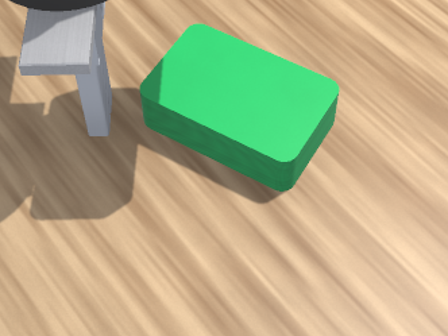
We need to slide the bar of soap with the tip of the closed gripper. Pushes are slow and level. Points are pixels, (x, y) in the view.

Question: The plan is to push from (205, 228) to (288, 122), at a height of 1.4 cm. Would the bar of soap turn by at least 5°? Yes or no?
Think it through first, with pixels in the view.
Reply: In the view, it goes mostly up.
The center of mass is at (238, 104).
The push's line passes right of the center of mass.
Pushing up, right of the center of mass, turns it counterclockwise.
Answer: Yes
